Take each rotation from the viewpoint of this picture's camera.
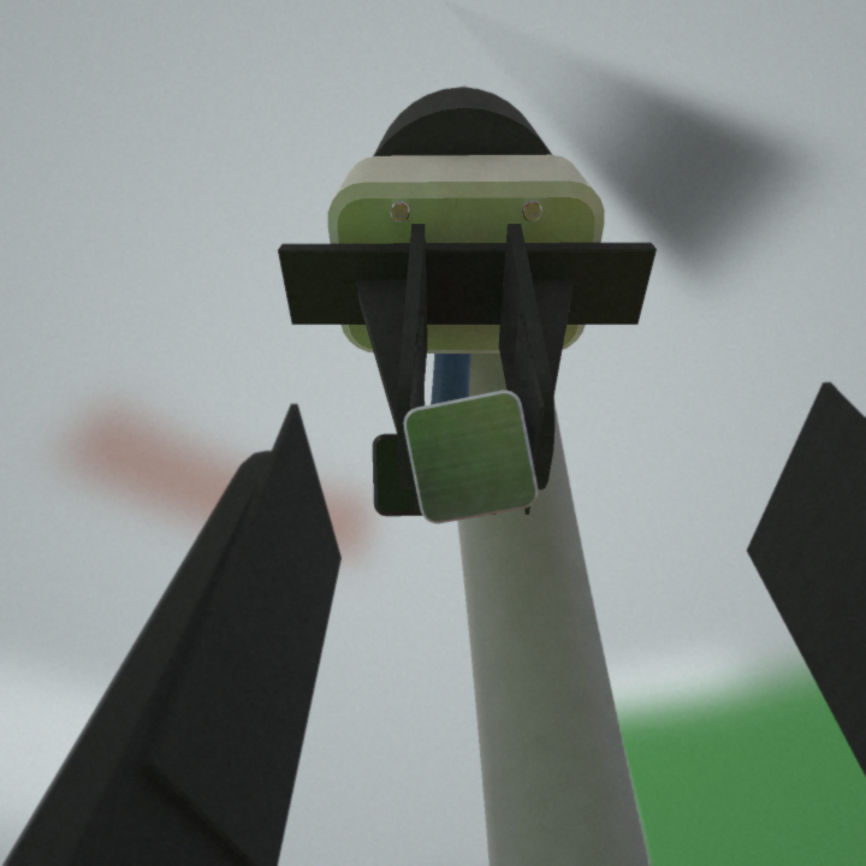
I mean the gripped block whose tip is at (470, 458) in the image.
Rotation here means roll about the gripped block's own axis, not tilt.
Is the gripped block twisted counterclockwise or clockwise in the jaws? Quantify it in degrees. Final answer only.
counterclockwise, 12°
